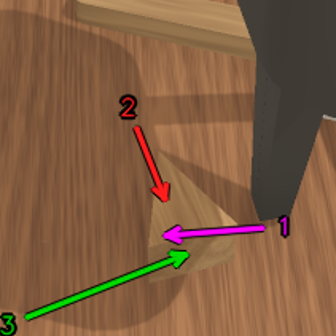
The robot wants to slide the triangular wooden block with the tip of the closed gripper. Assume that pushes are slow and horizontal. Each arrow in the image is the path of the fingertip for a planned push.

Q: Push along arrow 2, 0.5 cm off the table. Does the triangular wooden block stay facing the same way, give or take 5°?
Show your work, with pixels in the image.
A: The push goes from (136, 128) to (164, 198).
In the image, it goes mostly down.
The center of mass is at (180, 225). Projected to the push's height, it's at (180, 235).
The push's line passes through the center of mass.
Pushing down, through the center of mass, slides it with almost no turn.
Answer: Yes
